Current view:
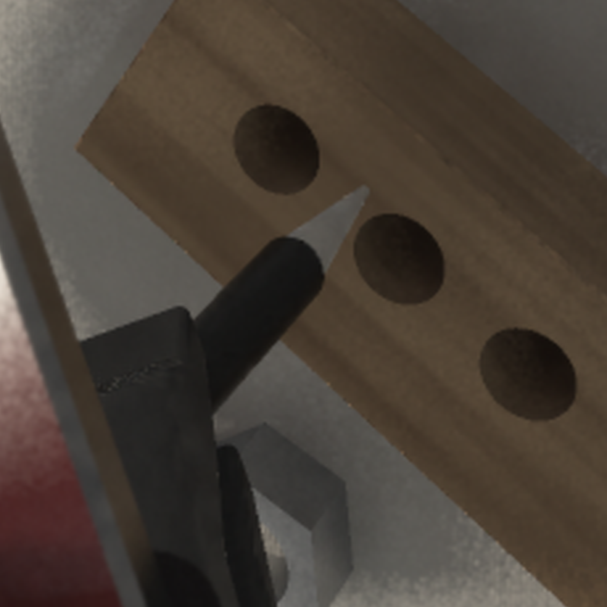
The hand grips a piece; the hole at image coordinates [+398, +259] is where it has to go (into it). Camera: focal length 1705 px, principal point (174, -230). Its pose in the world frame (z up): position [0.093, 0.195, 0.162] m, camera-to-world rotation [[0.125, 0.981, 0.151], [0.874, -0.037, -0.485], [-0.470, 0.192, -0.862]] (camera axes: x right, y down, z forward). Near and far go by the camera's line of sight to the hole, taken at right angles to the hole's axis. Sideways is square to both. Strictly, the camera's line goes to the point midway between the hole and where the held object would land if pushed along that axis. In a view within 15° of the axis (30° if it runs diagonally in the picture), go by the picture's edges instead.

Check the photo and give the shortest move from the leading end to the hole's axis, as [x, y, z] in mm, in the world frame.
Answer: [8.0, 1.6, 0.0]
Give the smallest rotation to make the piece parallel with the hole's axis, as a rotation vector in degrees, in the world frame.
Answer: [0, 0, 0]
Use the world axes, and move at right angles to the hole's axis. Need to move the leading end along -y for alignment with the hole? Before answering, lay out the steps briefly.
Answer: Move right ≈ 6.6 mm, along [0.67, 0.74, 0.00]
Move farther from the camera ≈ 4.9 mm, along [0.74, -0.67, 0.00]
y: 6.6 × 0.74 + 4.9 × -0.67 = 1.6 mm
Answer: no
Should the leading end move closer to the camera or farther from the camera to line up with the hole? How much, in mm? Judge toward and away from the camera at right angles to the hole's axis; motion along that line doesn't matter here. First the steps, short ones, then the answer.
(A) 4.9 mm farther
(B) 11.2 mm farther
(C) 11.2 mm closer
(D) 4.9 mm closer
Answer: Leading end at (364, 190), hole at (398, 259)
Gap along the axis ≈ 2.6 mm
Pushed straight in, it lands at (374, 179)
Its miss has a component of 42.5 px closer to the camera
Scale that way ≈ 8.69 px/mm
Offset = 42.5 / 8.69 = 4.9 mm
Answer: A
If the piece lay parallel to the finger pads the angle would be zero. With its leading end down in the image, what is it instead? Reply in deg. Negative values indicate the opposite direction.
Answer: 0
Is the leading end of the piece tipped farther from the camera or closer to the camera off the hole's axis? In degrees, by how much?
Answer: 0°
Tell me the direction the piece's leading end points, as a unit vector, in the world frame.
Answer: [0.00, 0.00, -1.00]
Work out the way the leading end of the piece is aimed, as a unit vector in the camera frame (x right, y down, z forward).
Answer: [0.47, -0.19, 0.86]
